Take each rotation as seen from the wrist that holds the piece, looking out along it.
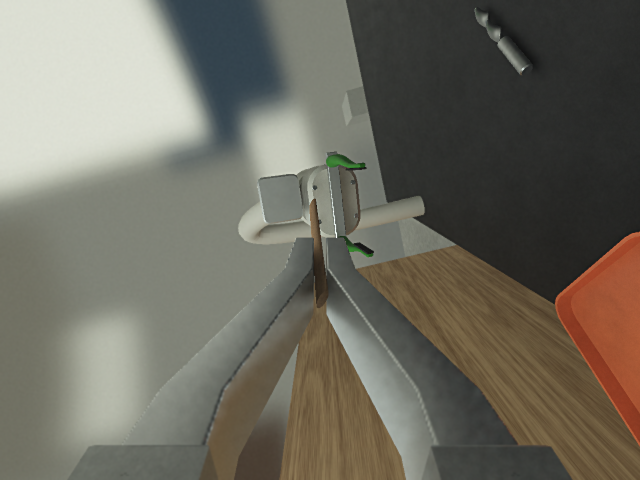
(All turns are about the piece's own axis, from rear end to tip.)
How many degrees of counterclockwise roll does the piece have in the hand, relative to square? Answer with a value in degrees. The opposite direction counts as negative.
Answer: -24
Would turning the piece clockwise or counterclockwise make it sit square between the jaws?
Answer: counterclockwise
